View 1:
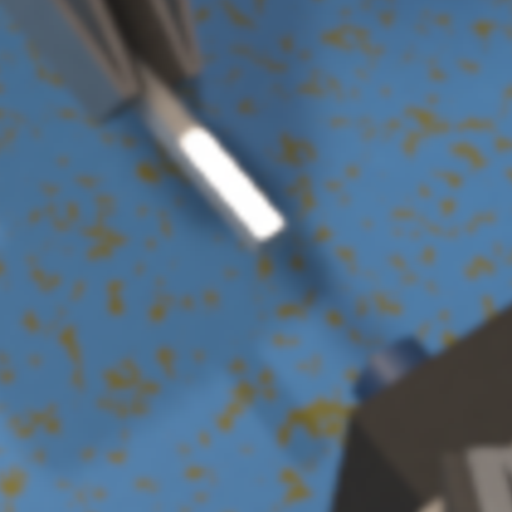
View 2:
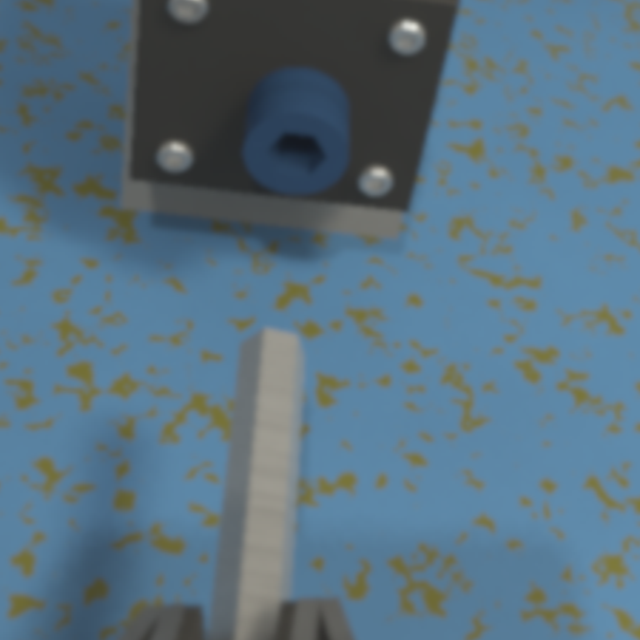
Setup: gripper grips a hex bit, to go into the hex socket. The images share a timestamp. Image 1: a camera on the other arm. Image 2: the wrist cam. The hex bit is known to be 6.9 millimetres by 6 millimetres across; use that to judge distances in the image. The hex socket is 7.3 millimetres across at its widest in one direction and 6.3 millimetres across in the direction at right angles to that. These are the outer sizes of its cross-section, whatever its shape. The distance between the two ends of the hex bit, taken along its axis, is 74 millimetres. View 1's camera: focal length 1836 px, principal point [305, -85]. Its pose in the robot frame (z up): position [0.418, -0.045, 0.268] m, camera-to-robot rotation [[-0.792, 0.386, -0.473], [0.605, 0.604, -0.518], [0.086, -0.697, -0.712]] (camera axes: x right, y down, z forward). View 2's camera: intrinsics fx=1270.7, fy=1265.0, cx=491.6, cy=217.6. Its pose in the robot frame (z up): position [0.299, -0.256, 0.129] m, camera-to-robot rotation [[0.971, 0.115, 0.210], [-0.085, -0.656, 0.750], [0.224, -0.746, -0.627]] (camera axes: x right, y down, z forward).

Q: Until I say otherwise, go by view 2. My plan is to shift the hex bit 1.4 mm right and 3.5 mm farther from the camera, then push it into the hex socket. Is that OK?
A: No. That move goes the wrong way. Twist the hex bit 9° counterclockwise, as seen from its rear end. Move the hex bit 1.4 mm right and 3.5 mm closer to the camera. Then push it straight in.
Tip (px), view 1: [273, 241]
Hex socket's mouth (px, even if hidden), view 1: [385, 367]
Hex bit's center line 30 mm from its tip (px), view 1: [166, 115]
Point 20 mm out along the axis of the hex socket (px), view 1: [301, 269]
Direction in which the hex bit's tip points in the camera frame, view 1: [0.60, 0.59, -0.55]
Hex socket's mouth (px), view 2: [296, 154]
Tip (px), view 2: [273, 346]
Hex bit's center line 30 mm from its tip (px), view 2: [251, 606]
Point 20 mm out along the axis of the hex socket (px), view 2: [290, 269]
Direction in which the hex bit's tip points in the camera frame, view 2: [-0.06, -0.68, 0.73]
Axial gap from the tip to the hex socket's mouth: 28.1 mm
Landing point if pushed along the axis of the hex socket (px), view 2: [283, 176]
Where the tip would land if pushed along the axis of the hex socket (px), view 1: [388, 376]
